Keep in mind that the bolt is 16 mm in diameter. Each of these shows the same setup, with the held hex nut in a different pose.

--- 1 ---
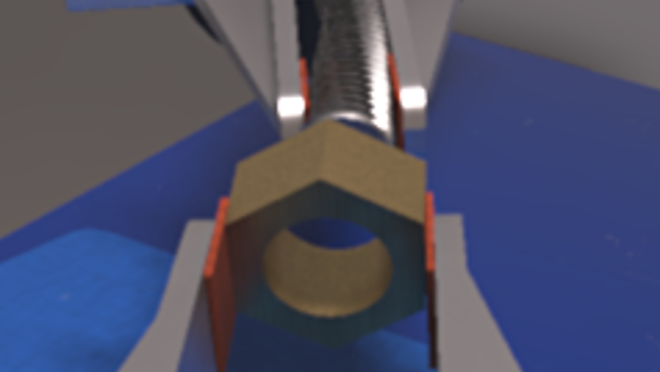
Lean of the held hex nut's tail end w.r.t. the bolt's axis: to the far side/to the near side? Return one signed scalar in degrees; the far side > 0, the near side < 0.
4
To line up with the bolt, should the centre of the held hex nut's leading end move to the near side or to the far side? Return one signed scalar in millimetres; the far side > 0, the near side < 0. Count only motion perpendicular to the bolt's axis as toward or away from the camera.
6
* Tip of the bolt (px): [344, 156]

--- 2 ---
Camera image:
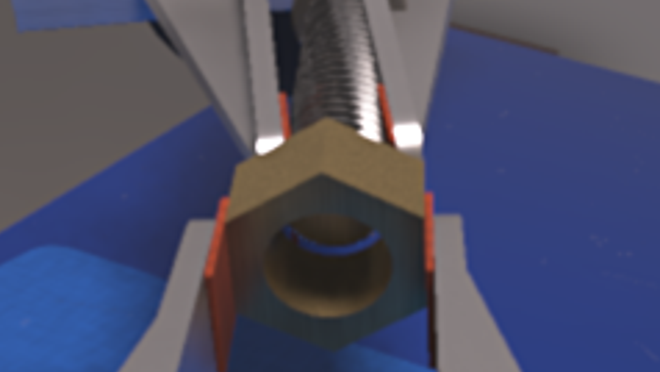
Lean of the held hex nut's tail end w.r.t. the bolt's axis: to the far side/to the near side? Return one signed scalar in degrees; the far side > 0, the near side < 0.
0
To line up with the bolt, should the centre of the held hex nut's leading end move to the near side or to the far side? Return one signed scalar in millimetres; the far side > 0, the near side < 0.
0
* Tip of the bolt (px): [333, 205]

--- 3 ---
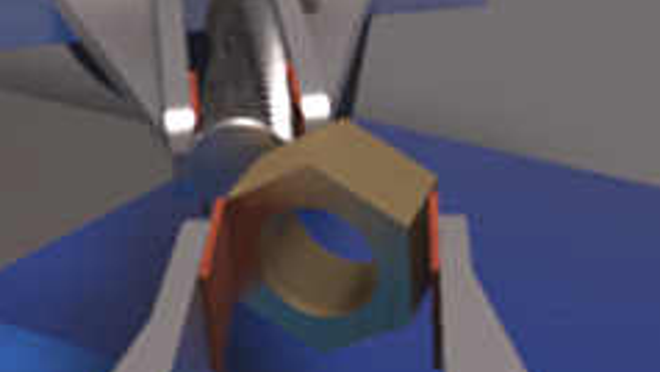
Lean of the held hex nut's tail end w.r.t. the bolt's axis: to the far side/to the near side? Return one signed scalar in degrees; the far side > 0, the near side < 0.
4
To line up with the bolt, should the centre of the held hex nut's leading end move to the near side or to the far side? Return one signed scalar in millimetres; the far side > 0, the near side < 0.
-2
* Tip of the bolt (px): [241, 169]

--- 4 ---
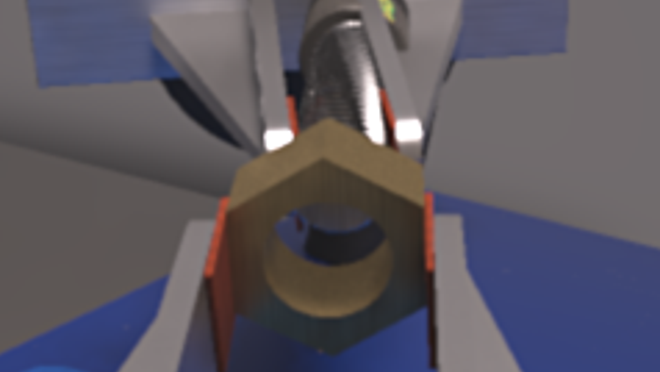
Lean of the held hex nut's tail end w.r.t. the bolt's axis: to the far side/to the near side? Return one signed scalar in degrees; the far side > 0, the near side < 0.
1
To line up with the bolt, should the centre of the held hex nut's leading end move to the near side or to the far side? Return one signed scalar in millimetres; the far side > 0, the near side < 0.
0
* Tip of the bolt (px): [336, 187]

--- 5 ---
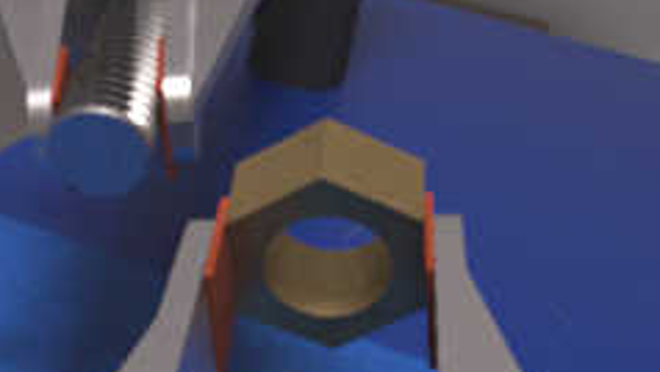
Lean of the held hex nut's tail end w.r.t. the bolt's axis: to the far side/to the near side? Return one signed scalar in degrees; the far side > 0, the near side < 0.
2
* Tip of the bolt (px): [98, 153]

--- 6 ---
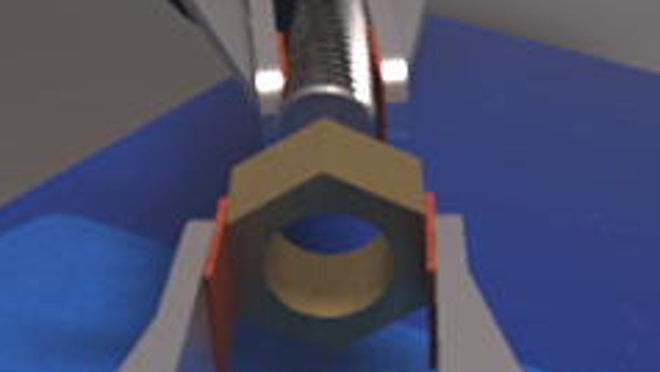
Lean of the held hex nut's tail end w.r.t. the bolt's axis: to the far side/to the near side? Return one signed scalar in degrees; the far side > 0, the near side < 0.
-1
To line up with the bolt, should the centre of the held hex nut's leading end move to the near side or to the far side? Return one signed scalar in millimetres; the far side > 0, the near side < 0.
0
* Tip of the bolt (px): [325, 131]

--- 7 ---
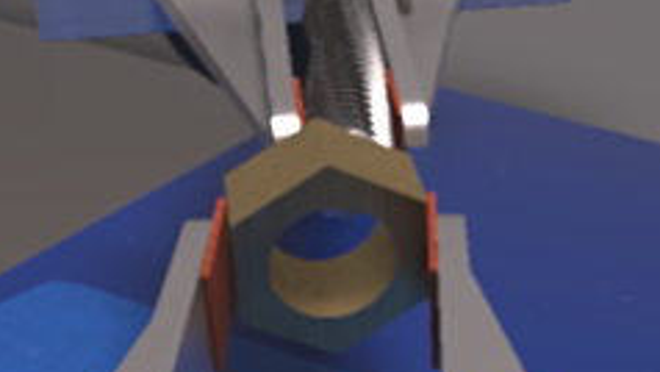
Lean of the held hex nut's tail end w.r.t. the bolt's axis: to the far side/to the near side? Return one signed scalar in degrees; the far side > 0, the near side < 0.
-2
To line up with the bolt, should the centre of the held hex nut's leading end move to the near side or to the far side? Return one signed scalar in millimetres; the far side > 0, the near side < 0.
1
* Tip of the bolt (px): [344, 176]
